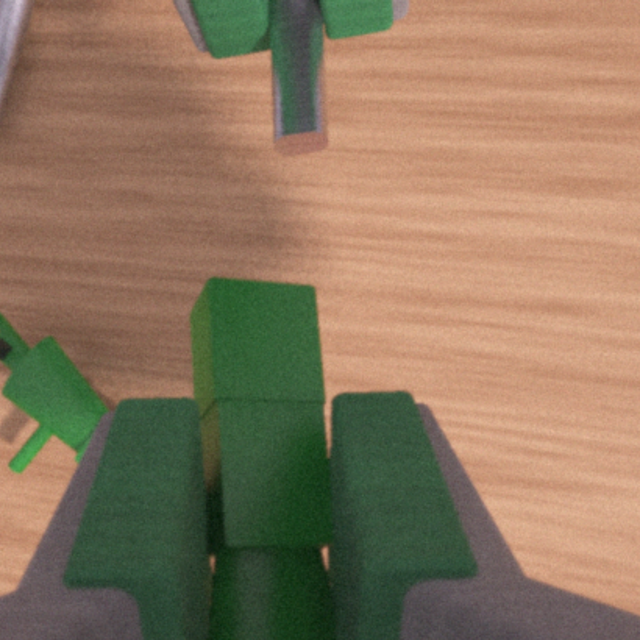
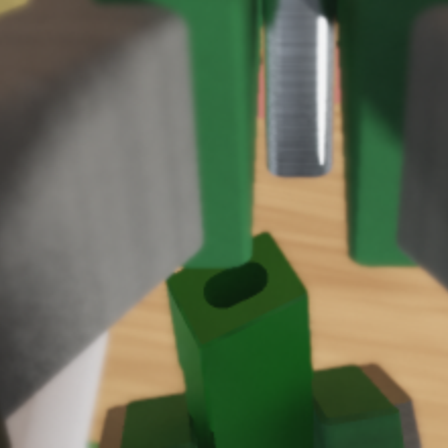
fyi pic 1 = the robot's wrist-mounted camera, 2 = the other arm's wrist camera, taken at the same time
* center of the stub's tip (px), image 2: [299, 162]
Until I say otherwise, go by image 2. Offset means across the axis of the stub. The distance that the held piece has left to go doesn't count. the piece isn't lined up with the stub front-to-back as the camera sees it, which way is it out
back, away from the camera
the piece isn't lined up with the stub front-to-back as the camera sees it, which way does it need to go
forward, toward the camera
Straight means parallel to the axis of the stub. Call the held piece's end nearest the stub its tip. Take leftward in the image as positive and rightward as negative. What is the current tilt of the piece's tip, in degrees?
2.5°
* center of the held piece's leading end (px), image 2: [235, 284]
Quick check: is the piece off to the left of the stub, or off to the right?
It's off to the left.
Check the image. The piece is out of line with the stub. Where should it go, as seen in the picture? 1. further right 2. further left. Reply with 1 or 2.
1
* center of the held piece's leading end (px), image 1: [251, 299]
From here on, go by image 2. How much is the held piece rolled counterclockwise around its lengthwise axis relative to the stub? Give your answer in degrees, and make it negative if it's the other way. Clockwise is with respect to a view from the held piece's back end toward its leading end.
-28.6
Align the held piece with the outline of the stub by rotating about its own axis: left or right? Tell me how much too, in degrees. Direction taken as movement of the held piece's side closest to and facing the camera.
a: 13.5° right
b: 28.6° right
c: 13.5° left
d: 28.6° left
d
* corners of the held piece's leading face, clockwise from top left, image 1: [208, 274], [317, 283], [287, 320], [188, 313]
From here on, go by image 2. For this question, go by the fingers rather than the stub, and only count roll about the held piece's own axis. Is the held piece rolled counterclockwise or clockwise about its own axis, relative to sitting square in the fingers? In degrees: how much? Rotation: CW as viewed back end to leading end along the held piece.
clockwise, 18.4°
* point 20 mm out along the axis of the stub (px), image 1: [308, 321]
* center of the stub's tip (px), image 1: [301, 144]
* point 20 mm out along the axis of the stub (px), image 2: [299, 316]
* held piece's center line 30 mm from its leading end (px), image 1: [272, 592]
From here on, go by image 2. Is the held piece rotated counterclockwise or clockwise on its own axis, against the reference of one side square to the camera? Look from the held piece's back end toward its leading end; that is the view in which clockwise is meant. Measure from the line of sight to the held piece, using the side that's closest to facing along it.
clockwise
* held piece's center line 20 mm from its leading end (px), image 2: [250, 414]
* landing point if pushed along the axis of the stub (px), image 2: [230, 155]
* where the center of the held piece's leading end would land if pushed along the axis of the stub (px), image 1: [247, 156]
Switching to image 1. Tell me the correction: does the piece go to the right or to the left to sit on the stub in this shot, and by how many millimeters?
To the right, 6 millimeters
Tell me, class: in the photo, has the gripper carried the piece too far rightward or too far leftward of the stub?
It has carried it too far leftward.
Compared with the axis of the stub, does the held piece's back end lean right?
yes
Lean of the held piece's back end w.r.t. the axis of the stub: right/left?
right
